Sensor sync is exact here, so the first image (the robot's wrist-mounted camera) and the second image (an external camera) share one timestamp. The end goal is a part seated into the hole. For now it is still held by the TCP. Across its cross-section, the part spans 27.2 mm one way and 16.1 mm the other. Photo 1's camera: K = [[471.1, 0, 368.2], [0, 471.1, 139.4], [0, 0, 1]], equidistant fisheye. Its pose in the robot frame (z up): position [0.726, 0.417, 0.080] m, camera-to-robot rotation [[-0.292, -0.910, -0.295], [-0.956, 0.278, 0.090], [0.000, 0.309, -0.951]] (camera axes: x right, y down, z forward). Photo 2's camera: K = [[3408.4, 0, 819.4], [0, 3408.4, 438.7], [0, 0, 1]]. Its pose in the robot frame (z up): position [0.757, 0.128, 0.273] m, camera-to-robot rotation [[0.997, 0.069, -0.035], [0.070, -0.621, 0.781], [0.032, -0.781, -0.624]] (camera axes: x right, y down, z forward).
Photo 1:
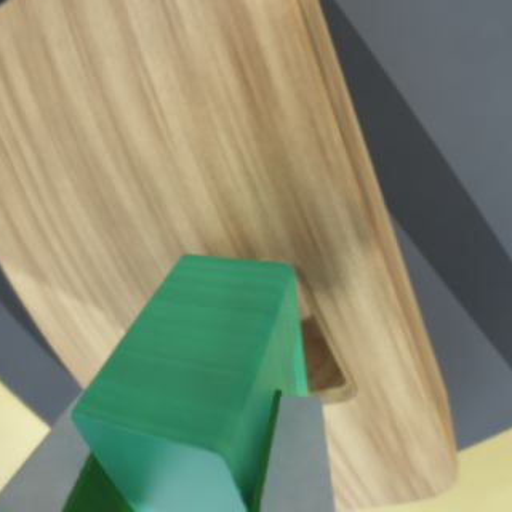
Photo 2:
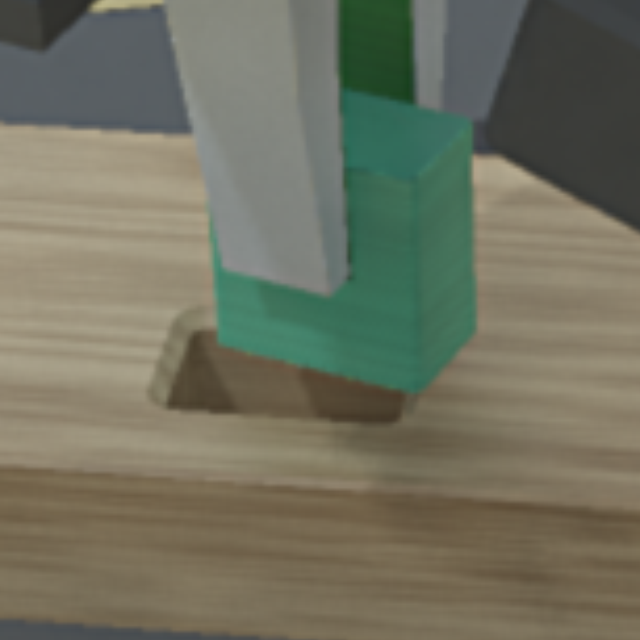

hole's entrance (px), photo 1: (271, 346)
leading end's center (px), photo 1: (247, 334)
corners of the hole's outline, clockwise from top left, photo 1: (186, 287), (286, 266), (348, 393), (260, 406)
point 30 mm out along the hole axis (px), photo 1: (232, 511)
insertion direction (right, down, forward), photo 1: [0.00, -0.31, 0.95]
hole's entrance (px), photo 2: (292, 363)
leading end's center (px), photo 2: (348, 336)
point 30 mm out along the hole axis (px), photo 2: (275, 154)
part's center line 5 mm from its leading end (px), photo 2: (346, 300)
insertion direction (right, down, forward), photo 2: [-0.03, 0.78, 0.62]
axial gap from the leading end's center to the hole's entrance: 4.8 mm
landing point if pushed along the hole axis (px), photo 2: (350, 368)
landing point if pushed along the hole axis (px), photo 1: (254, 314)

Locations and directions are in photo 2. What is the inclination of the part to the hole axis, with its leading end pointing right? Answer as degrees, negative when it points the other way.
-1

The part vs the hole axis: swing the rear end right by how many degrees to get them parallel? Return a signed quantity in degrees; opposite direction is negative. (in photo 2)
-1

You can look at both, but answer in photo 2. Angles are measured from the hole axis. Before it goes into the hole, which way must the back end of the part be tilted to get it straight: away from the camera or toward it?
The back end must be tilted 4° toward the camera.

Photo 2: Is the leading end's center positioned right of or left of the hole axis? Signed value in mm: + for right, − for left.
6.8

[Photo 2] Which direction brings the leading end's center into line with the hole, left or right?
left

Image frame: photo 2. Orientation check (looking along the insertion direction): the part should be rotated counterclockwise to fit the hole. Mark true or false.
True

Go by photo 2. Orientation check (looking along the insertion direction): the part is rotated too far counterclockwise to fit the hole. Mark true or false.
False

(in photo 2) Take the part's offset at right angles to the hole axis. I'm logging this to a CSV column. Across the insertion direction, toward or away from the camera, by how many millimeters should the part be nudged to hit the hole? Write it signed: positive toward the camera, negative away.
-1.7

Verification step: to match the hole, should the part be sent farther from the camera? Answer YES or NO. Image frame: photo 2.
YES

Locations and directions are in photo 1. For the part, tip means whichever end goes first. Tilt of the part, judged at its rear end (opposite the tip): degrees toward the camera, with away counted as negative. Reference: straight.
-3°

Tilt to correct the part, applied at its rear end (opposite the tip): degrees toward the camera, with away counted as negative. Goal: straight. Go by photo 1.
3°

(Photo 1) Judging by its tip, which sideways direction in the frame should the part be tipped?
Left

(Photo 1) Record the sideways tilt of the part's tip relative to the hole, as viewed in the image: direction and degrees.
Right, 4°
